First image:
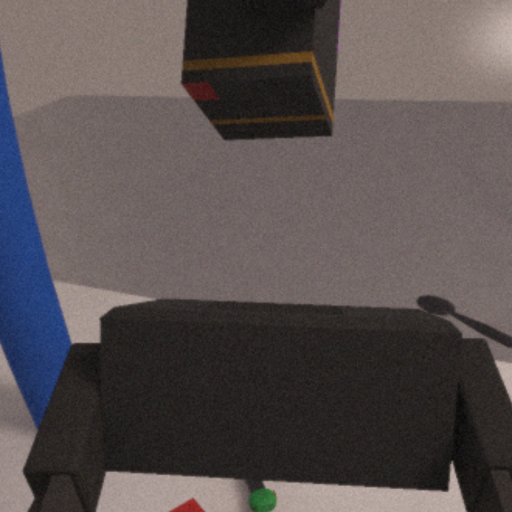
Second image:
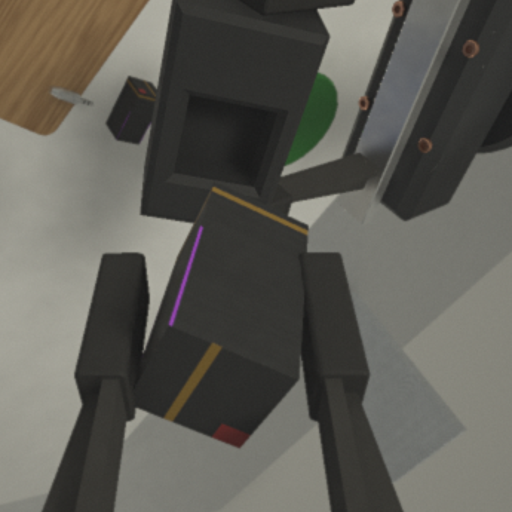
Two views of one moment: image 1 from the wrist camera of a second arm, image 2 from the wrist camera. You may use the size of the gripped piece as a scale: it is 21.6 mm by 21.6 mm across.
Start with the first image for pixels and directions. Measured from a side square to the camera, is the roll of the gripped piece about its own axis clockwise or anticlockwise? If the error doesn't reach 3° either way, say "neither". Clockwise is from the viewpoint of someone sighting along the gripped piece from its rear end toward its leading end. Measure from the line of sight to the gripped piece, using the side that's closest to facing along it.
Clockwise
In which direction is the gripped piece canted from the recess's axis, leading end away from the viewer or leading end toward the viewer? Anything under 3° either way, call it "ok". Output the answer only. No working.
Toward
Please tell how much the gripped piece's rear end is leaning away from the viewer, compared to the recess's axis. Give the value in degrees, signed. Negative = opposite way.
11.7
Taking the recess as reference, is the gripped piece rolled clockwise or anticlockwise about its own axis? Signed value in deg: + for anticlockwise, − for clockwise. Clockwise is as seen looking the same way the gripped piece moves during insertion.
-10.3
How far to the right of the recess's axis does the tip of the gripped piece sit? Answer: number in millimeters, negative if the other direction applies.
-2.8
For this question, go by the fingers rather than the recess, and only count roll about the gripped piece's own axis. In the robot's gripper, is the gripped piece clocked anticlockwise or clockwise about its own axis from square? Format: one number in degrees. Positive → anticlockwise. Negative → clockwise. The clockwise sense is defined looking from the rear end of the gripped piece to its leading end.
-24.0
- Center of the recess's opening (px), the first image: (271, 307)
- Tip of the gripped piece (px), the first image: (262, 112)
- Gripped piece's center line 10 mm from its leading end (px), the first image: (266, 56)
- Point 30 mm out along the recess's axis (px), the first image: (277, 141)
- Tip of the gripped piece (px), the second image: (240, 240)
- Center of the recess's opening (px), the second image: (224, 147)
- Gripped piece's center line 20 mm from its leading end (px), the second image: (227, 300)
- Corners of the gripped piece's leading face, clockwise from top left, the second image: (214, 181), (308, 225), (262, 293), (177, 255)
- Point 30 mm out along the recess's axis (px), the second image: (231, 217)
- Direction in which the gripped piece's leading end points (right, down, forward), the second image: [0.15, -0.63, 0.76]
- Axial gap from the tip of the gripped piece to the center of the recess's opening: 34.3 mm
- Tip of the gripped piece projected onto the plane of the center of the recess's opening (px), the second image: (230, 158)
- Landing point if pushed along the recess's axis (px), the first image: (256, 307)
